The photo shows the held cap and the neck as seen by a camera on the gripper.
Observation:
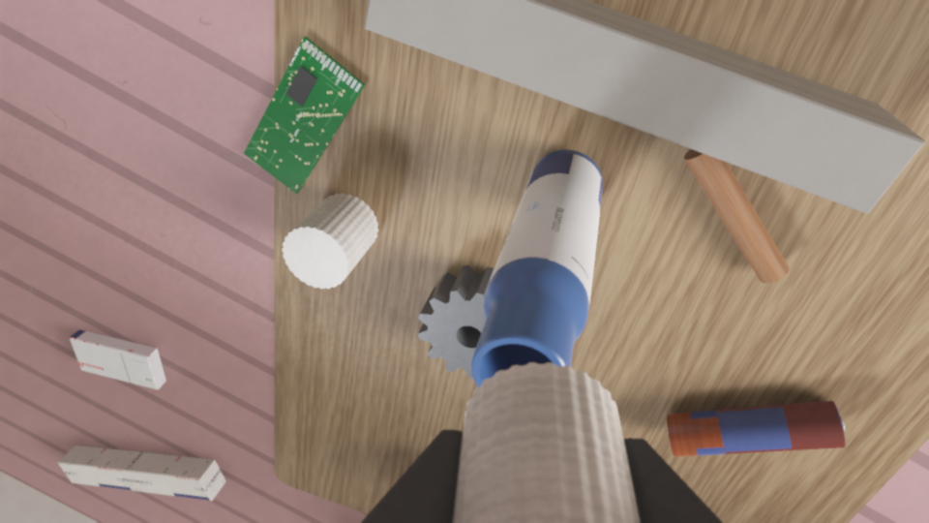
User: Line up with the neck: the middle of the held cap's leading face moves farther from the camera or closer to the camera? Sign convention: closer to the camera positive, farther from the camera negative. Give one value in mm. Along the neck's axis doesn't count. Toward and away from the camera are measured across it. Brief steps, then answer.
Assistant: Leading end at (540, 421), neck at (518, 375)
Gap along the axis ≈ 19.6 mm
Pushed straight on, it lands at (552, 353)
Its miss has a component of 30.3 px closer to the camera
Scale that way ≈ 3.52 px/mm
Offset = 30.3 / 3.52 = 8.6 mm
=> -8.6
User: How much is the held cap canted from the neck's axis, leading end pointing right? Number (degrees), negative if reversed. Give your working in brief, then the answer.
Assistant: Leading end at (540, 421)
10 mm back along its center line: (542, 465)
If it were straight, that would be at (532, 464)
The difference has a component of 9.8 px right
At about 6.06 px/mm, that's 9.8 / 6.06 = 1.6 mm
Its rear end leans asin(1.6 / 10) = 9° that way, so its leading end points left
=> -9
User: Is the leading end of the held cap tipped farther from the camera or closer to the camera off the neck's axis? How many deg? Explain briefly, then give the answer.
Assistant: Leading end at (540, 421)
10 mm back along its center line: (542, 465)
If it were straight, that would be at (532, 464)
The difference has a component of 0.9 px closer to the camera
At about 3.98 px/mm, that's 0.9 / 3.98 = 0.2 mm
Its rear end leans asin(0.2 / 10) = 1° that way, so its leading end points farther from the camera
=> farther, 1 deg
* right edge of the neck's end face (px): (565, 387)
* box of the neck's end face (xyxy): [472, 338, 566, 410]
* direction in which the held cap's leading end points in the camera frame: [0.08, -0.51, 0.86]
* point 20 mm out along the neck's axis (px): (501, 445)
